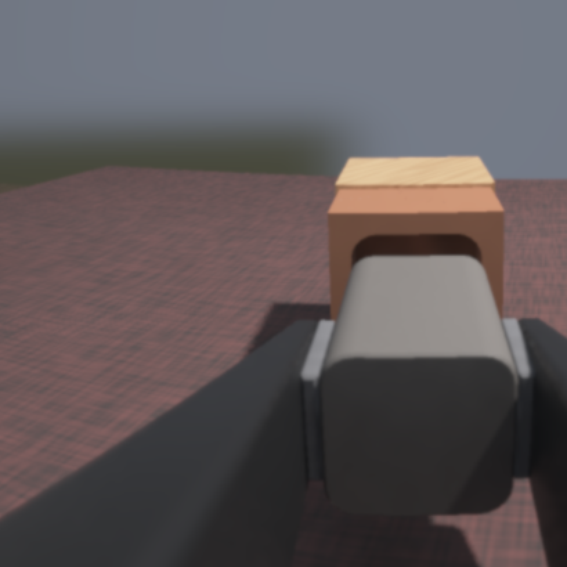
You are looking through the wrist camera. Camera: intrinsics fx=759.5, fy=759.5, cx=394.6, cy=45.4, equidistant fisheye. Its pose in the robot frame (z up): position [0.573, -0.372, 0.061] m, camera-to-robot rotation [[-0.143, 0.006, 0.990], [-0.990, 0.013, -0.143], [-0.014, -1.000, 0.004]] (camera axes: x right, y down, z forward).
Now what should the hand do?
It's lined up and straight, so guide it straight in.

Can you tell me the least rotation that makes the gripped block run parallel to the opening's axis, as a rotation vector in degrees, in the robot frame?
[0, 0, 0]

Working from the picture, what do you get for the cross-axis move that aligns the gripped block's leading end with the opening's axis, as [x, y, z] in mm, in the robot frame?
[0.0, 0.1, 0.1]

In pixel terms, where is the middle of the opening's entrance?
[416, 296]

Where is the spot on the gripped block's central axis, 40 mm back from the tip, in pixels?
[418, 420]

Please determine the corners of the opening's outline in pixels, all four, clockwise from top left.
[350, 234], [482, 232], [480, 353], [353, 355]

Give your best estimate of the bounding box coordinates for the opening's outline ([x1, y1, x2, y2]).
[350, 232, 482, 355]

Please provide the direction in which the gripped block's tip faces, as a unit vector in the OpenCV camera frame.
[0.03, 0.01, 1.00]

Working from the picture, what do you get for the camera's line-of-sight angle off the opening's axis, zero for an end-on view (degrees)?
19°

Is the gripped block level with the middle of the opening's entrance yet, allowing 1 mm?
no

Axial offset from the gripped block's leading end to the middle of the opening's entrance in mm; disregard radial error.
13.5 mm

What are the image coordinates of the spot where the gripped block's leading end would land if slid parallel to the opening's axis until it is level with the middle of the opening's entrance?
[417, 296]

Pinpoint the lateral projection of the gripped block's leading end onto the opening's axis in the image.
[417, 319]

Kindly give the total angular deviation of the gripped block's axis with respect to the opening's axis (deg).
0°
